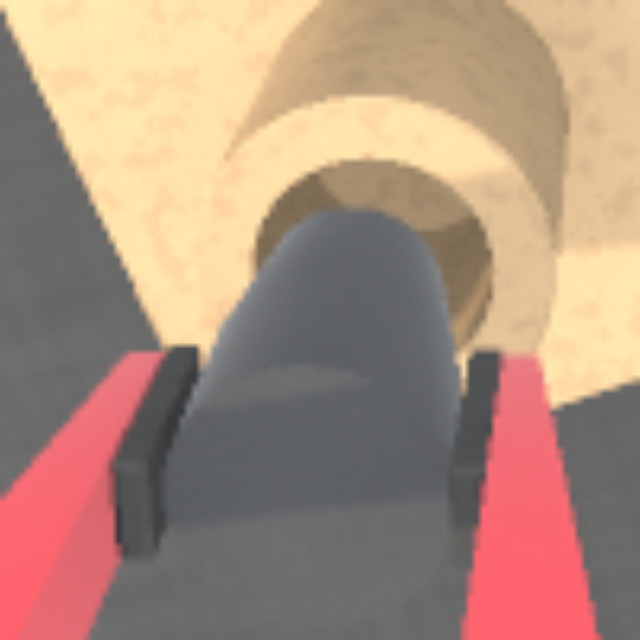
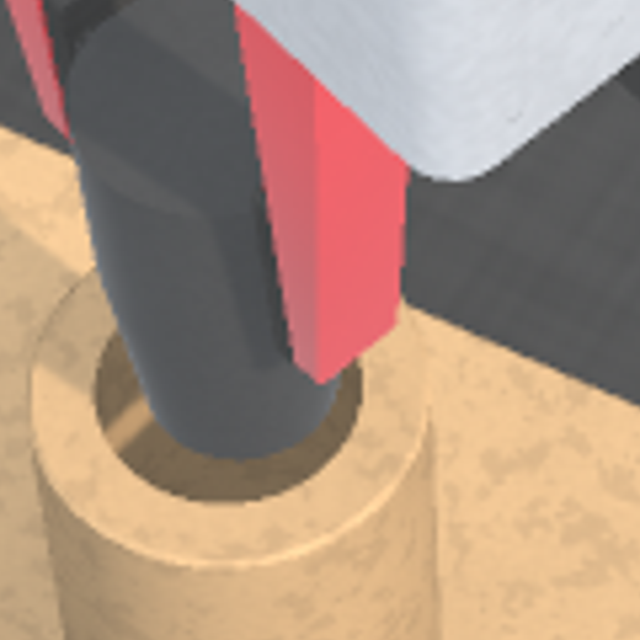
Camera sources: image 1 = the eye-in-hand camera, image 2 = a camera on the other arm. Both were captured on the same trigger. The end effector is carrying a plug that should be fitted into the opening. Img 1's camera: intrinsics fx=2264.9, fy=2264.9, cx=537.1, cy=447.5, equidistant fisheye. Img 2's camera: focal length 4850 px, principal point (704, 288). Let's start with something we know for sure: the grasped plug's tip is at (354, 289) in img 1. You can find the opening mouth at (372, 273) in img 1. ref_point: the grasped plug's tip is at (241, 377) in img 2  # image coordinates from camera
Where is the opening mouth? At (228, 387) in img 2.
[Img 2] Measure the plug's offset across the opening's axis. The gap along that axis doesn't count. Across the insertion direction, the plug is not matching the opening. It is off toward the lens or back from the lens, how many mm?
Toward the lens, 0.7 mm.

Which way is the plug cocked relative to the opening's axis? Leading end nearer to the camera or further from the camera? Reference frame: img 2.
Nearer
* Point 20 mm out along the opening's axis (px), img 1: (339, 394)
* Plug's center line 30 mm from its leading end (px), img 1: (310, 497)
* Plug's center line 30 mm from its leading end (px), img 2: (213, 99)
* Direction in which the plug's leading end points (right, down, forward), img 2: [-0.03, 0.55, 0.83]
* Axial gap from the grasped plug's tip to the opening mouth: 2.2 mm
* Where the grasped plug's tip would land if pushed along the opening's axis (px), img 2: (243, 395)
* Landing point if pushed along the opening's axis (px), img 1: (357, 277)

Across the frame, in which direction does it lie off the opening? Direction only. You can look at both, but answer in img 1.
left

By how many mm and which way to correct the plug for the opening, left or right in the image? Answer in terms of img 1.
0.9 mm right
